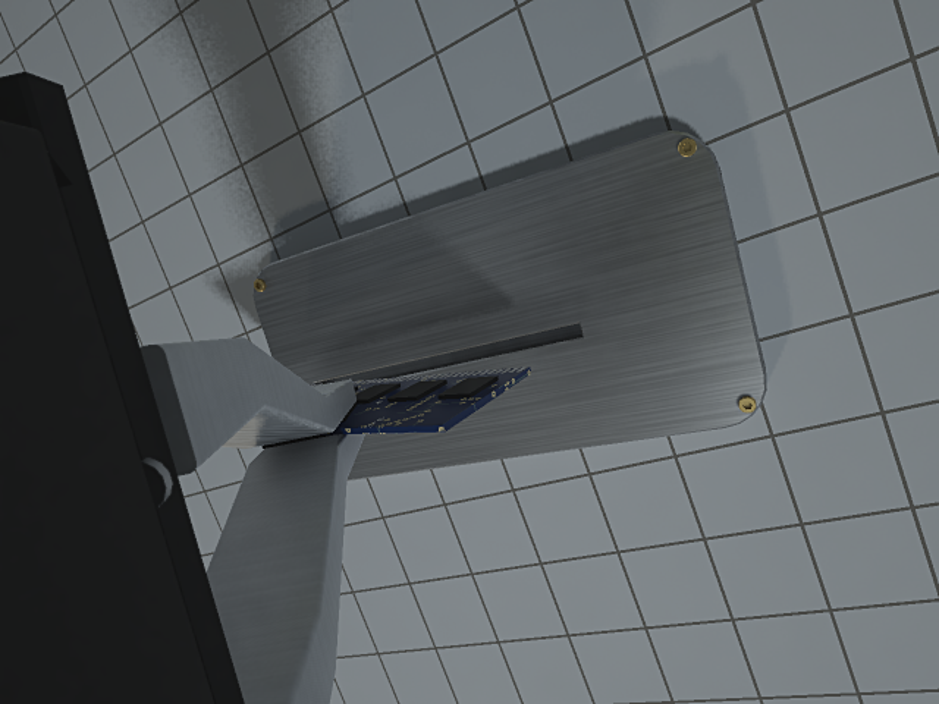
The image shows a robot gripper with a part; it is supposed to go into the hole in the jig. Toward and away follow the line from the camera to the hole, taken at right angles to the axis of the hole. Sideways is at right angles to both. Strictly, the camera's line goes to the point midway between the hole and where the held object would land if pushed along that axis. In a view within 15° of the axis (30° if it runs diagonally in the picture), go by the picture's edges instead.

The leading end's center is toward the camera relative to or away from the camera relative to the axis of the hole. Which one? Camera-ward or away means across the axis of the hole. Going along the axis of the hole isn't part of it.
away

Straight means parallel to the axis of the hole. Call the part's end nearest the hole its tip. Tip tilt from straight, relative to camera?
8° toward the camera.

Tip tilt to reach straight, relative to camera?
8° away from the camera.

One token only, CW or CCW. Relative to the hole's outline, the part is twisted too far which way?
CW

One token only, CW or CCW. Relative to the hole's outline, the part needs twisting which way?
CCW
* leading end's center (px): [390, 380]
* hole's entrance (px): [434, 362]
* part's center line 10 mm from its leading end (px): [366, 392]
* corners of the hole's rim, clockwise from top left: [314, 383], [578, 323], [582, 337], [317, 394]
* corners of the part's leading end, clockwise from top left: [284, 386], [522, 367], [524, 373], [286, 391]
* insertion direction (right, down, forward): [0.38, -0.23, 0.89]
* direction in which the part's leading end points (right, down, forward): [0.50, -0.26, 0.83]
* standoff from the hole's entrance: 15.5 mm
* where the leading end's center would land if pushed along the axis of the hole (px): [416, 366]
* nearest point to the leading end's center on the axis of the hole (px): [409, 377]
